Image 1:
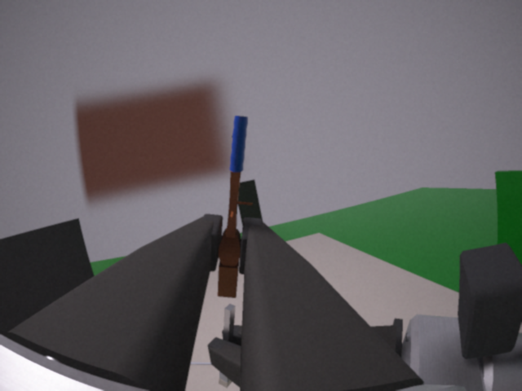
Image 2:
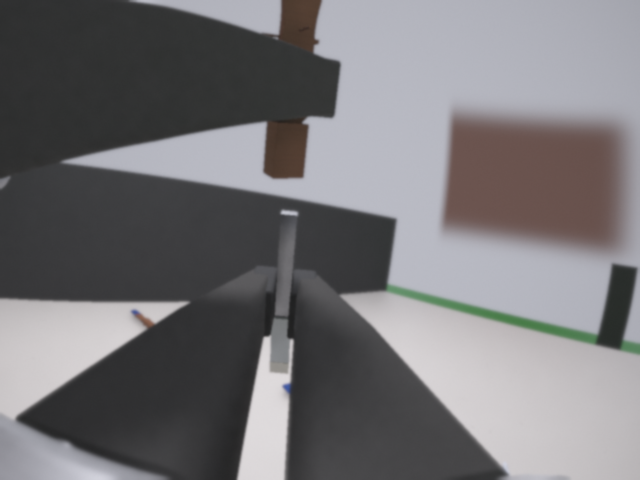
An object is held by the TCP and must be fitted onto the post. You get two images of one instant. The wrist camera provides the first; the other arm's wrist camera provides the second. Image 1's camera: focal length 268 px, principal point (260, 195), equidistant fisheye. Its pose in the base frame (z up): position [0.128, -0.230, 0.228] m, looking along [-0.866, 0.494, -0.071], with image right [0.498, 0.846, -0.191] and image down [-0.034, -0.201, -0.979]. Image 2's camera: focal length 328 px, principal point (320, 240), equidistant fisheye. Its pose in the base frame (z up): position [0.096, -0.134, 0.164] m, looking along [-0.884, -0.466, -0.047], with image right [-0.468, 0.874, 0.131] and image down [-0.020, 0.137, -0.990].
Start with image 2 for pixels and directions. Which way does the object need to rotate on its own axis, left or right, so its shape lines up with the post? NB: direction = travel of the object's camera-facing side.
left
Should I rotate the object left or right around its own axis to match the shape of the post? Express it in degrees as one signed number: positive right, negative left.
-29
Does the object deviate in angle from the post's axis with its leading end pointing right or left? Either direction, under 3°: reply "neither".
neither
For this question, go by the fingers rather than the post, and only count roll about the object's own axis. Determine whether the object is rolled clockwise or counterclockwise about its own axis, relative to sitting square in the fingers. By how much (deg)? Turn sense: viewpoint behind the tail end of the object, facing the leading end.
0°
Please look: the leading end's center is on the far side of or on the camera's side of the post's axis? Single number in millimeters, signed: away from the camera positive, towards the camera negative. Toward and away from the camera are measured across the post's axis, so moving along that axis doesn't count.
0.4
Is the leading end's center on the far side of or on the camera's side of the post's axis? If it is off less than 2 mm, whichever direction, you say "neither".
neither
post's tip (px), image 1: (230, 307)
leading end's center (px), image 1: (227, 291)
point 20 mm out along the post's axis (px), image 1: (232, 274)
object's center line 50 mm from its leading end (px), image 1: (234, 189)
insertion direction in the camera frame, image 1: [-0.11, 0.96, 0.26]
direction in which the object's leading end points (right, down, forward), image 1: [-0.11, 0.96, 0.26]
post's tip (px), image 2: (289, 212)
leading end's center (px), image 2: (283, 175)
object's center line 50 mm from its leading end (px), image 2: (299, 14)
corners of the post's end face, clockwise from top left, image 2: (282, 210), (297, 211), (297, 215), (281, 213)
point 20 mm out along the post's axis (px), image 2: (294, 150)
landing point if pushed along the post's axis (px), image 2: (280, 211)
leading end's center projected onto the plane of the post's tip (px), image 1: (226, 309)
